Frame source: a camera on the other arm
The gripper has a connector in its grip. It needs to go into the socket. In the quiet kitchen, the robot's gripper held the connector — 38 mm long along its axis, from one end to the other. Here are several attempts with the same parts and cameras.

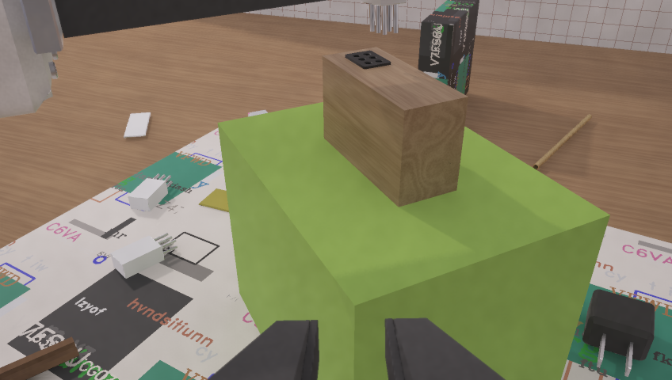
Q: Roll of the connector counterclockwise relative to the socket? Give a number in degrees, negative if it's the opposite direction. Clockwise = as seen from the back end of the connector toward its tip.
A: -2
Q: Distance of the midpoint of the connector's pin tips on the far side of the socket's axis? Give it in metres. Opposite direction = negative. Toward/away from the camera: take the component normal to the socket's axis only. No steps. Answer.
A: -0.005

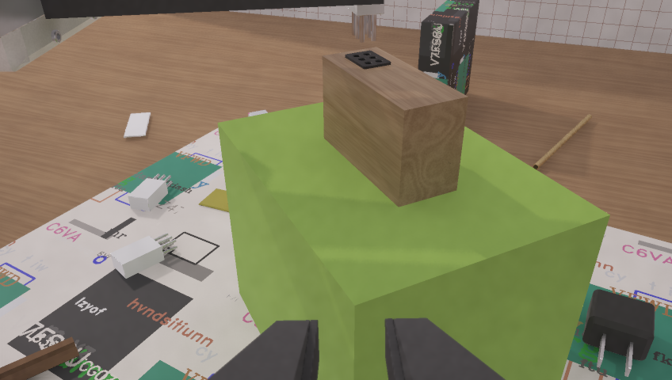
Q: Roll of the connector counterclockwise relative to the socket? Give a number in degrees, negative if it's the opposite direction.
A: -10
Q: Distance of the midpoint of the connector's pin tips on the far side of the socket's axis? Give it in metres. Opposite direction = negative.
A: 0.000

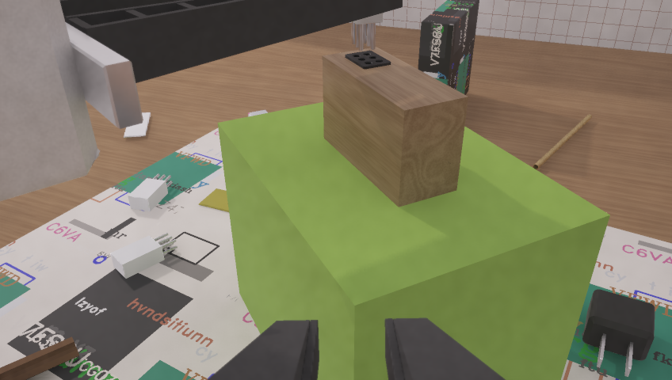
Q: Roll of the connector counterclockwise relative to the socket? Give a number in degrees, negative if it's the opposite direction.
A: -11
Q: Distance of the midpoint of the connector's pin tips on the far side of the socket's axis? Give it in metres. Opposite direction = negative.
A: 0.002

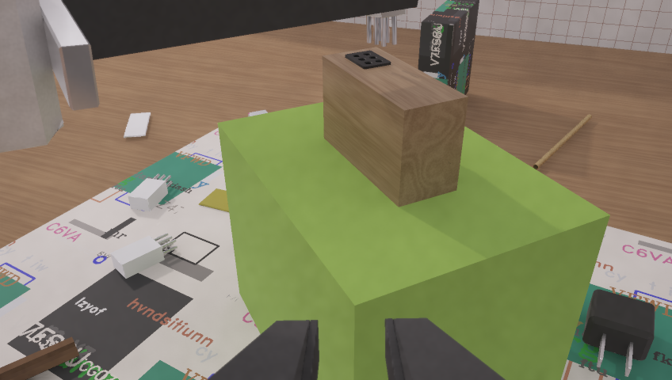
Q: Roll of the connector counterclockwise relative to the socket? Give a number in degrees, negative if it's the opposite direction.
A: 5
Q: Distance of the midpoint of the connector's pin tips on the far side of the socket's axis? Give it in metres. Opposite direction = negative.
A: -0.008

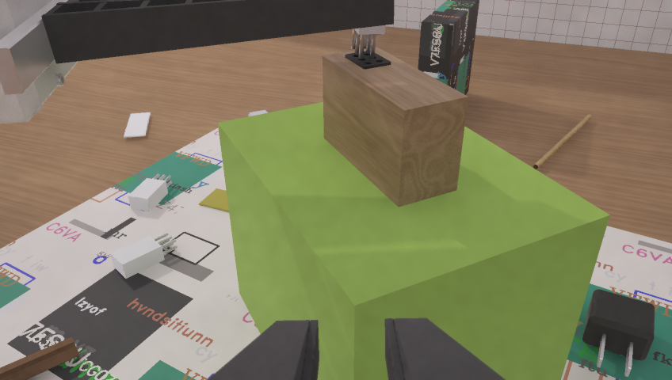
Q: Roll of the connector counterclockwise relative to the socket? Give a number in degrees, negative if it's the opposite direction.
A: -10
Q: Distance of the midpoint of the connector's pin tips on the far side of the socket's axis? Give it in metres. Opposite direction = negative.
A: 0.004

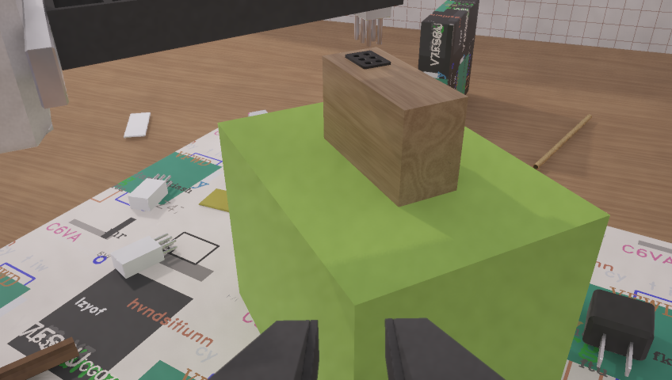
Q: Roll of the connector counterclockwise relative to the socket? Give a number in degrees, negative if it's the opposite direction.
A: 0
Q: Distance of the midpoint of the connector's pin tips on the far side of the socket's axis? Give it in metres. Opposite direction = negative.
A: 0.000

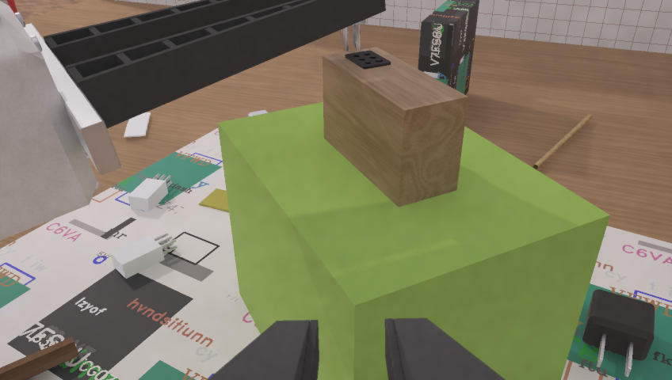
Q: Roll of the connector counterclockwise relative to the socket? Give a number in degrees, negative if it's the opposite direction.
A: -19
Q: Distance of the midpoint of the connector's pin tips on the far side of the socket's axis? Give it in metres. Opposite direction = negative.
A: 0.011
